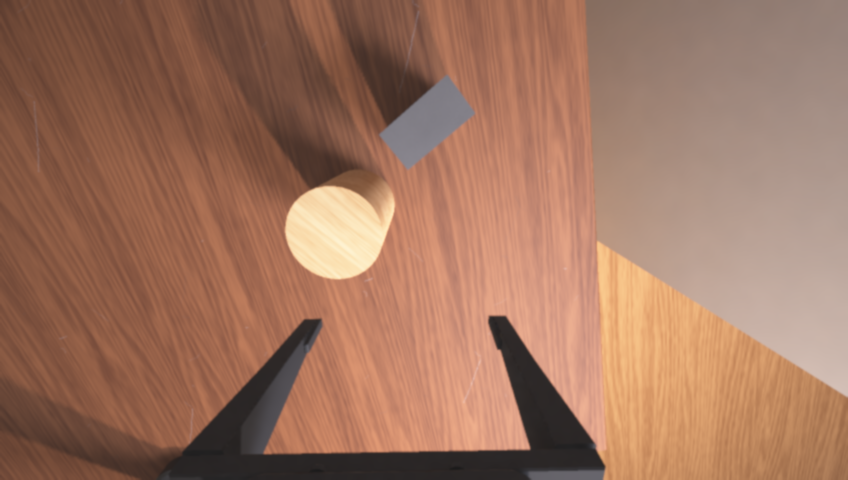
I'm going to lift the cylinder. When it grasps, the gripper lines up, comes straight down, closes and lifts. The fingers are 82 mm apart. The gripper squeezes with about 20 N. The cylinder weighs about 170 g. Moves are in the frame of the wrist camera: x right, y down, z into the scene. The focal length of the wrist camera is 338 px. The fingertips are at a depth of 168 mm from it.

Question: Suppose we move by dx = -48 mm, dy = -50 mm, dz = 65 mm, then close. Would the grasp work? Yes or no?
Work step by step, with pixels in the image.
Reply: Open fingertips: (281, 226) and (400, 224)
Their height above the table: 76 mm
Way in: clear.
The fingers overlap it by 20 mm from their tips.
Width at the pads: 60 mm
Once gripped, the pads press on it head-on.
Weight: about 170 g
Center of mass: (349, 216), 2 mm horizontally from the middle of where it's gripped
The pads can hold that.
Answer: Yes

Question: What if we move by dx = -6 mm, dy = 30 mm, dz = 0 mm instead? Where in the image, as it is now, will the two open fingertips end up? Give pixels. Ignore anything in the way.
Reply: (309, 382) and (475, 379)

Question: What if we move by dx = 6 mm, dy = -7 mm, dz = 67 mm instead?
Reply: (360, 288) and (478, 286)

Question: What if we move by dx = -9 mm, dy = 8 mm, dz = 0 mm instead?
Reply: (303, 337) and (469, 334)

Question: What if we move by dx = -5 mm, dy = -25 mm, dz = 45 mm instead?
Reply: (336, 264) and (466, 261)

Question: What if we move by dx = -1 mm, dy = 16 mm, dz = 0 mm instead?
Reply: (321, 353) and (486, 351)

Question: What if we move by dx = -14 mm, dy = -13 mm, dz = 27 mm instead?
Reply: (313, 288) and (455, 286)

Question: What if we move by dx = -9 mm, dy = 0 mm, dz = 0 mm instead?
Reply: (305, 321) and (470, 319)

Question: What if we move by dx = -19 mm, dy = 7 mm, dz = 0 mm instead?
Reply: (284, 336) and (449, 333)
